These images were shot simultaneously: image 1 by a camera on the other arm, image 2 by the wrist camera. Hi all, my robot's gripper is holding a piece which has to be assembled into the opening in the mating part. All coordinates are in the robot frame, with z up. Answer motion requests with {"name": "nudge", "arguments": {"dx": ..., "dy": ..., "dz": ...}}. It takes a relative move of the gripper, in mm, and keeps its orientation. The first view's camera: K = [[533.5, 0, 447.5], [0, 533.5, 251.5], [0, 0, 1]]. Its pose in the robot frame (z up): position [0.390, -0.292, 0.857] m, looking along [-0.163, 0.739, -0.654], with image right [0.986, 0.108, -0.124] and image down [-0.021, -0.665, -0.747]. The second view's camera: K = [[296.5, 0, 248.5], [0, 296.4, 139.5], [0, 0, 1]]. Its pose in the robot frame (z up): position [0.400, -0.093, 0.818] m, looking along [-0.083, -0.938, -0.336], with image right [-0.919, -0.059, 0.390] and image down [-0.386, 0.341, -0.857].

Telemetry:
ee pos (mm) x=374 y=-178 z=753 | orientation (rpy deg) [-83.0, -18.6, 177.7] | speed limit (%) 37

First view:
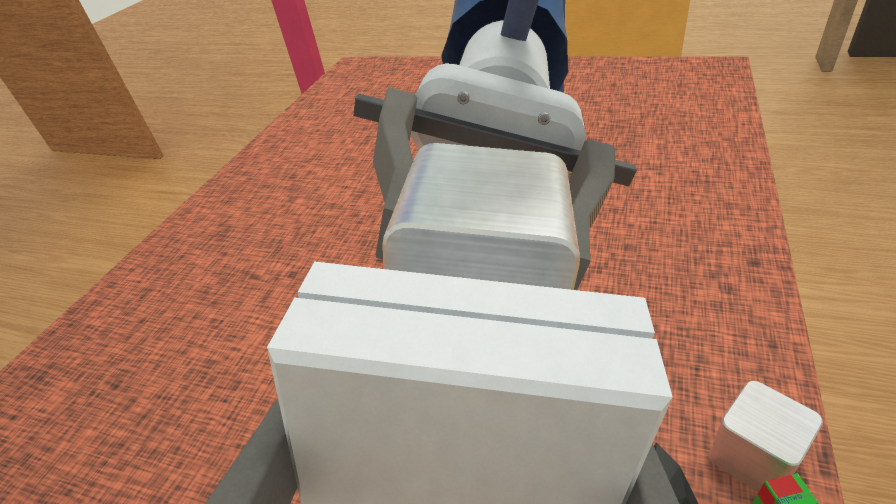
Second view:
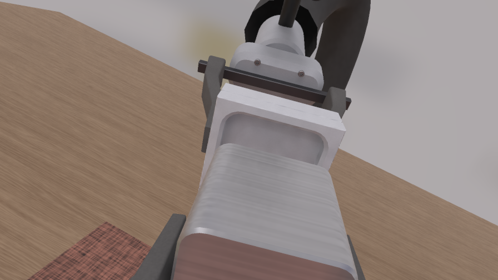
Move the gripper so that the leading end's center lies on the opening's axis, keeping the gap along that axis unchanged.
{"name": "nudge", "arguments": {"dx": 0, "dy": 0, "dz": 0}}
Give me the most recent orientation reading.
[-83.0, -18.6, 177.7]
